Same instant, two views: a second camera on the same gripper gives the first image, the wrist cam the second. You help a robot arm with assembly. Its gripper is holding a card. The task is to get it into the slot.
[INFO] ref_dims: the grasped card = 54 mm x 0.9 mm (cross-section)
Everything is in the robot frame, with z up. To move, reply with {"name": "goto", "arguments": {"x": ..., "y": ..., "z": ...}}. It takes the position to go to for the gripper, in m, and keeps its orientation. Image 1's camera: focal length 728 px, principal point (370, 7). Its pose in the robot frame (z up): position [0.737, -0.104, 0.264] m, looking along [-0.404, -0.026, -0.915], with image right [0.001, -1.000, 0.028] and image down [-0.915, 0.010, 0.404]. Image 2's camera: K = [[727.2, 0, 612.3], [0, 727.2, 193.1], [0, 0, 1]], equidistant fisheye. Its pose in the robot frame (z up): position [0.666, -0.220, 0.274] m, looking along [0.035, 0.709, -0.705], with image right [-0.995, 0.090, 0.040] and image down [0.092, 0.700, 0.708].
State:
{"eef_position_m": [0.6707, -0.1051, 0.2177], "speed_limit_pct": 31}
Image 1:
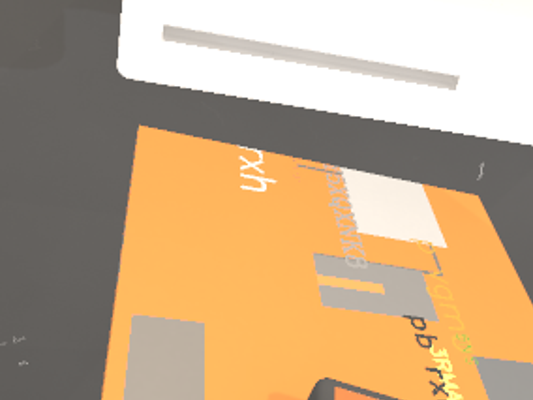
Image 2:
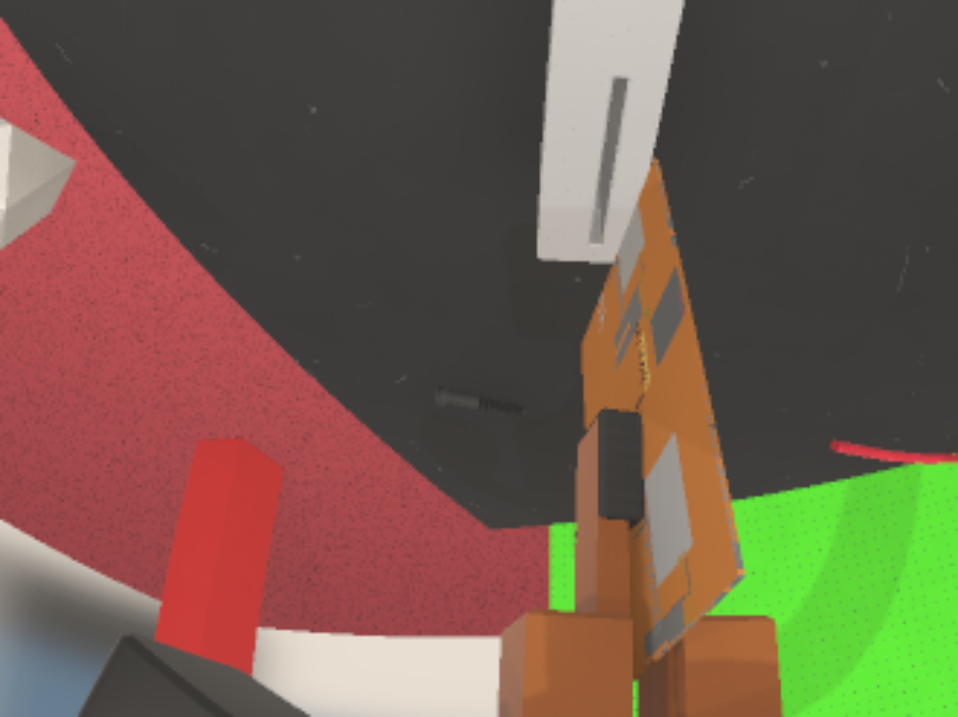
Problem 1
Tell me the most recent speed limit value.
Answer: 31%
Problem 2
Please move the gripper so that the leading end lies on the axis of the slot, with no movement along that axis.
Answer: {"name": "goto", "arguments": {"x": 0.6717, "y": -0.1025, "z": 0.2177}}
